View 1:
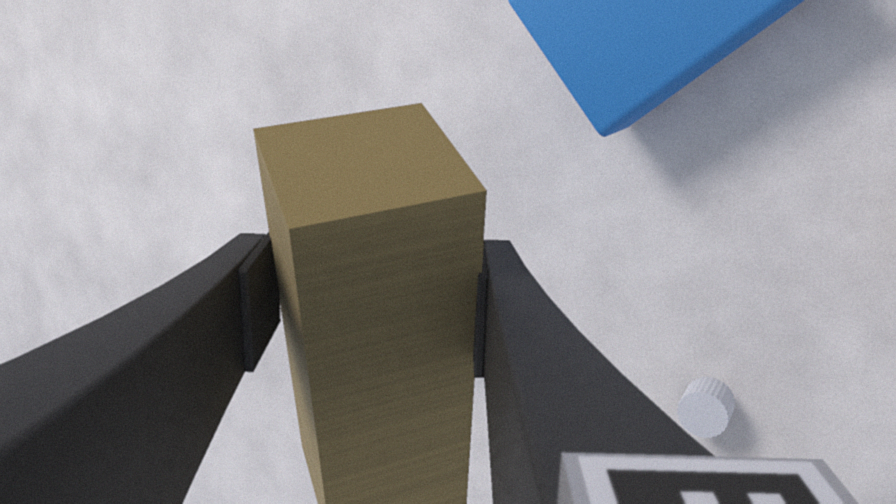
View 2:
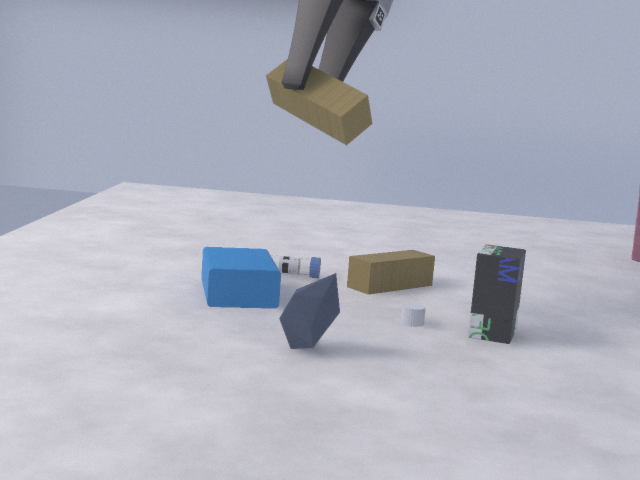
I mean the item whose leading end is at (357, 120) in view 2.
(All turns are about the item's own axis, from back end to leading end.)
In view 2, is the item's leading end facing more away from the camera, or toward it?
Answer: Toward
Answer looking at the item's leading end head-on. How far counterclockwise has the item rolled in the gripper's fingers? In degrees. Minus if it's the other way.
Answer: -21.5
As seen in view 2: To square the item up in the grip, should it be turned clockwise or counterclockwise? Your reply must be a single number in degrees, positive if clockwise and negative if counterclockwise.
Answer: -21.5
